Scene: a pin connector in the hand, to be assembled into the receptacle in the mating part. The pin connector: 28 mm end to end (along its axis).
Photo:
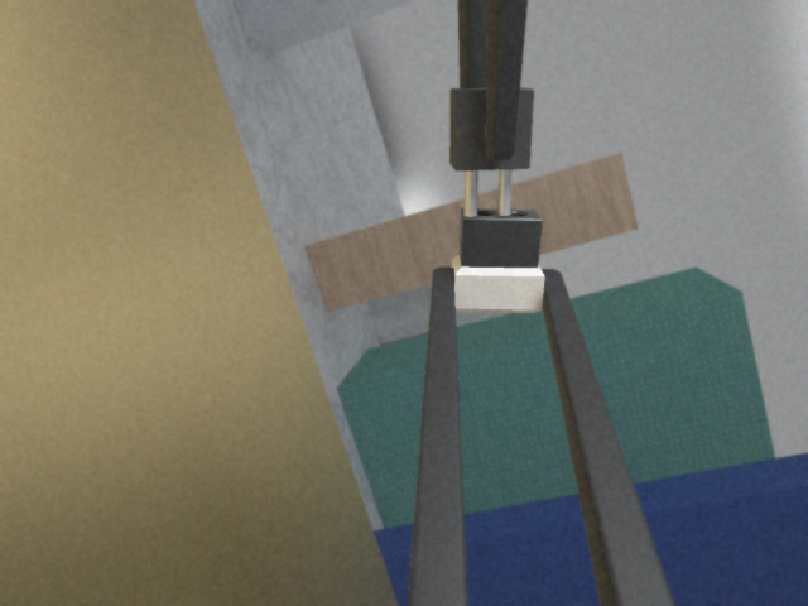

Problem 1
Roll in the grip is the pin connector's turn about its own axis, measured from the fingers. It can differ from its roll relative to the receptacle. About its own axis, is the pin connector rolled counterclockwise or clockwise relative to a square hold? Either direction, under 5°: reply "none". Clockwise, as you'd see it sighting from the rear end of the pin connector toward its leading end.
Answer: clockwise

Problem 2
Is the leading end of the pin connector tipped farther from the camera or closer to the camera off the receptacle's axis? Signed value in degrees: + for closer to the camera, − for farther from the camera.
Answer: 0

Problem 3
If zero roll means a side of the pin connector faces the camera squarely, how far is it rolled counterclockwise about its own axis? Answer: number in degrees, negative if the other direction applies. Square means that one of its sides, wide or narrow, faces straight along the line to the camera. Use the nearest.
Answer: +12

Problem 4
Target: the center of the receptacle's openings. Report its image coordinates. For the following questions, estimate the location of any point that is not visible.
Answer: x=500, y=213

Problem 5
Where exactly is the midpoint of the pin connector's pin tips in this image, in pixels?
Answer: x=487, y=214

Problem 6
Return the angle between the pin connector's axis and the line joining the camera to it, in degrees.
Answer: 77

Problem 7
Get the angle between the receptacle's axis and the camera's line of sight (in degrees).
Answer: 77

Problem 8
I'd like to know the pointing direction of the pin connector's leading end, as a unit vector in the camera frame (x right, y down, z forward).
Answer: [0.01, 0.93, 0.38]

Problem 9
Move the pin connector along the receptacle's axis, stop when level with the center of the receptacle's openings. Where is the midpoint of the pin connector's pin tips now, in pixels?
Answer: x=487, y=216

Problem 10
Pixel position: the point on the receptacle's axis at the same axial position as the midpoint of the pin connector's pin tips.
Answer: x=500, y=212

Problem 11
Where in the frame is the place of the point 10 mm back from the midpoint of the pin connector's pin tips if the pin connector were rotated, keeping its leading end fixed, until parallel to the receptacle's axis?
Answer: x=489, y=172
